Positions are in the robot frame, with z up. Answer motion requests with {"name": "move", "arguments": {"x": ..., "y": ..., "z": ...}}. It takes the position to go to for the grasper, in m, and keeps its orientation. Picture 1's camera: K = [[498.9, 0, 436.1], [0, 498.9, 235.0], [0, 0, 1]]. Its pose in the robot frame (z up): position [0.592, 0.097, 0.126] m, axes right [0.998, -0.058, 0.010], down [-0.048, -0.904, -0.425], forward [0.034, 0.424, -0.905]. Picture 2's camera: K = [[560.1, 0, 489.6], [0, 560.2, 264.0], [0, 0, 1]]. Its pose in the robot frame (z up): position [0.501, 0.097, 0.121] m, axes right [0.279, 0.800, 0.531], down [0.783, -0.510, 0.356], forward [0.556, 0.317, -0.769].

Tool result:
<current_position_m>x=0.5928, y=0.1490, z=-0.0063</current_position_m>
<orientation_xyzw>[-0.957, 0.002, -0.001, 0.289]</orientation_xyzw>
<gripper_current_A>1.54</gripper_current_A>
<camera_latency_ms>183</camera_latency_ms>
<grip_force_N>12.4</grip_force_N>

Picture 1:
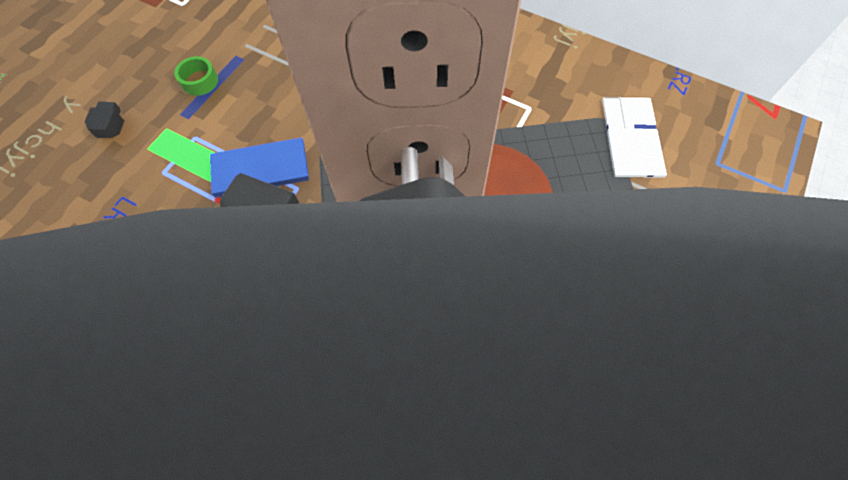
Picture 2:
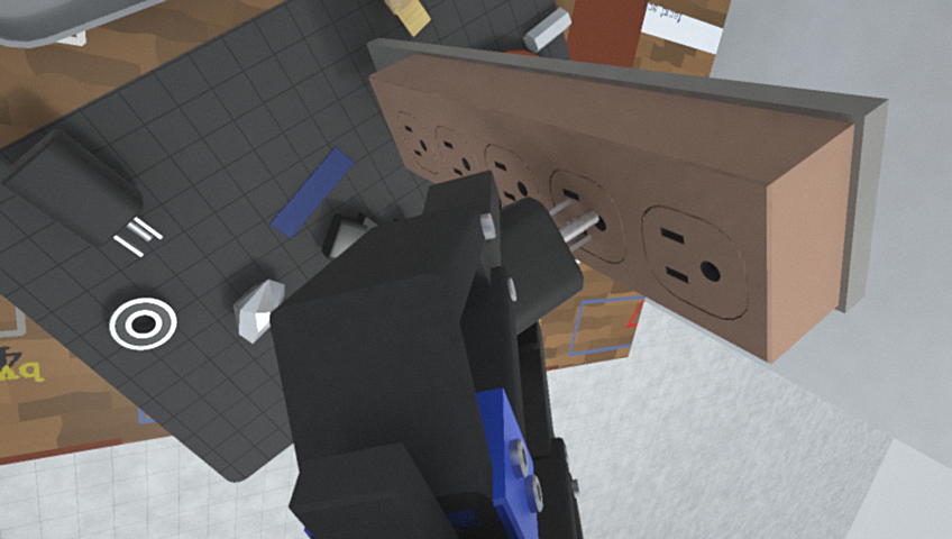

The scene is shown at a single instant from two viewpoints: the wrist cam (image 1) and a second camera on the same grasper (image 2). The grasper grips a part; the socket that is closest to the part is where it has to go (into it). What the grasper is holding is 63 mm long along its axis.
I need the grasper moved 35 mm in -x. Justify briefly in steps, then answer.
Now at x=0.5928, y=0.1490, z=-0.0063
Move by x=-0.0350, y=0.0000, z=0.0000
x: 0.5928 - 0.0350 = 0.5578
y: 0.1490 + 0.0000 = 0.1490
z: -0.0063 + 0.0000 = -0.0063
Answer: {"name": "move", "arguments": {"x": 0.5578, "y": 0.1490, "z": -0.0063}}

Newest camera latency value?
183 ms
